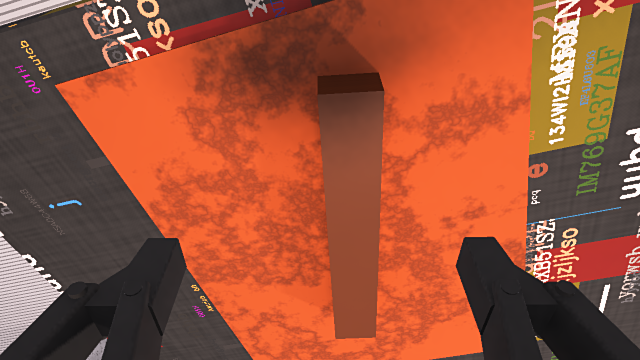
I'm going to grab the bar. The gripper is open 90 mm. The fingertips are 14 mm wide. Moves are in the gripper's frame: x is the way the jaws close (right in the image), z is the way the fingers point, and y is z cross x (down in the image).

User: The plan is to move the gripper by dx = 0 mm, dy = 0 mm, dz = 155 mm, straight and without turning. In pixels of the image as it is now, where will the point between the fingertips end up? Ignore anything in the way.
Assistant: (320, 71)

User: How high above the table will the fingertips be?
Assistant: 8 mm

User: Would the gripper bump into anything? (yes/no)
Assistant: no
